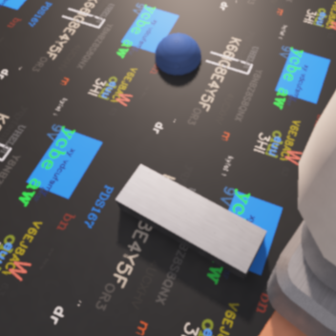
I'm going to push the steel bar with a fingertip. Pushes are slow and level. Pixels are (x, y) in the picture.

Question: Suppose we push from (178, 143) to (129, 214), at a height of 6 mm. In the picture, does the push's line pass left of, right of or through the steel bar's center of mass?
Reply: Left of it

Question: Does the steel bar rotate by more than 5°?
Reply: Yes.
